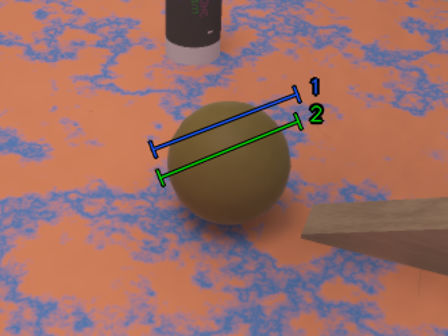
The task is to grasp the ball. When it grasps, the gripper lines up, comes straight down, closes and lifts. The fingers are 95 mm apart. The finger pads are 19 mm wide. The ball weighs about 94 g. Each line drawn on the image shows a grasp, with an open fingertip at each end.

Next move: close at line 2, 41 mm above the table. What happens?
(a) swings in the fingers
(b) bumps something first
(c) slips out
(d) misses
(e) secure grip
e
